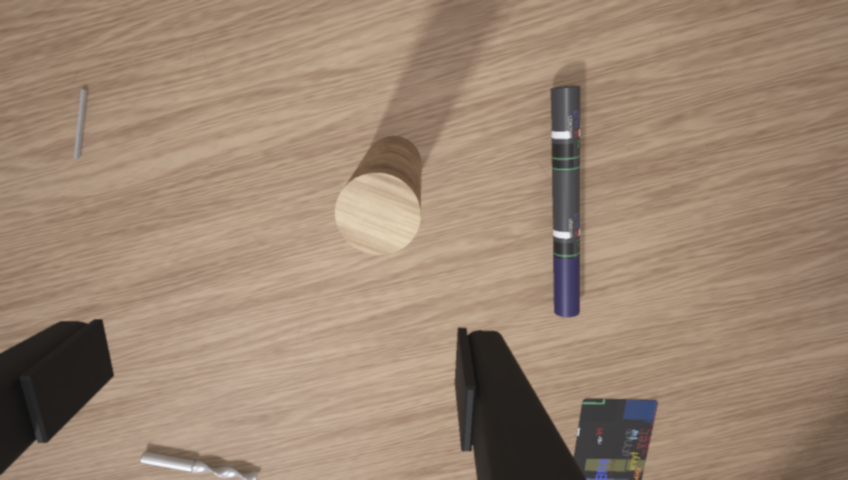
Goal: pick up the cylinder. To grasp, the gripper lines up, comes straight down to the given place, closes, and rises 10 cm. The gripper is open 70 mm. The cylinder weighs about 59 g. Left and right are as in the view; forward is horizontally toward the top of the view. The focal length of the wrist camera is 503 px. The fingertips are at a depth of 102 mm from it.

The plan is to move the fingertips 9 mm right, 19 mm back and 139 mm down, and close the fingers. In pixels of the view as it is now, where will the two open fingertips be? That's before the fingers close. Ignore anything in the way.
(308, 228) and (455, 231)

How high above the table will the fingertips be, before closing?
72 mm

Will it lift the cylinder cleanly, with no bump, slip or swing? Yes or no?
No

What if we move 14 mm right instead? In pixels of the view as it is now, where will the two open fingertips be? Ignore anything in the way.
(177, 347) and (522, 355)

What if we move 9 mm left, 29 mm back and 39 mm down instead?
(178, 361) and (416, 366)

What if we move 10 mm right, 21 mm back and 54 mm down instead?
(256, 316) and (476, 321)

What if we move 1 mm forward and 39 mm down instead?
(193, 267) and (448, 273)
